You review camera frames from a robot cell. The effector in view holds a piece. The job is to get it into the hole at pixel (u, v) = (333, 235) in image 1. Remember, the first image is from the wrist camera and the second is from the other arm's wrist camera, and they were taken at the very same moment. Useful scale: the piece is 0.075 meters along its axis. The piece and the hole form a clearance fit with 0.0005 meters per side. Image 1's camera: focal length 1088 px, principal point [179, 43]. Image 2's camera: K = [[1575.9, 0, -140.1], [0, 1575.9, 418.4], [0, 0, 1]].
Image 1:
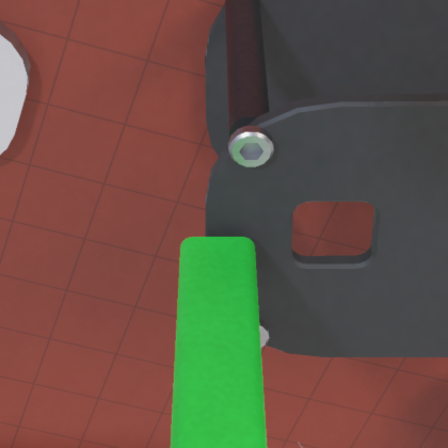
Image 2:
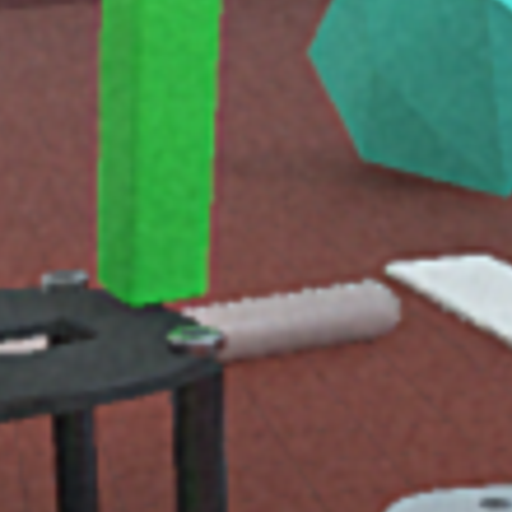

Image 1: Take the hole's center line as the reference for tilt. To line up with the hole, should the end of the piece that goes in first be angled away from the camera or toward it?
toward
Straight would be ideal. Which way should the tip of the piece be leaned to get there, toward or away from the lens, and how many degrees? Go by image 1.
Toward the lens, 8°
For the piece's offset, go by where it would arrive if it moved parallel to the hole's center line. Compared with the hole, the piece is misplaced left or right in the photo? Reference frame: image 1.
Left
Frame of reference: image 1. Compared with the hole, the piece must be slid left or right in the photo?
Right
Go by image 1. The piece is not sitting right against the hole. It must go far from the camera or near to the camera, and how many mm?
Near to the camera, by 2.1 mm.
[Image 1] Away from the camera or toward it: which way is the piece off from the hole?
away
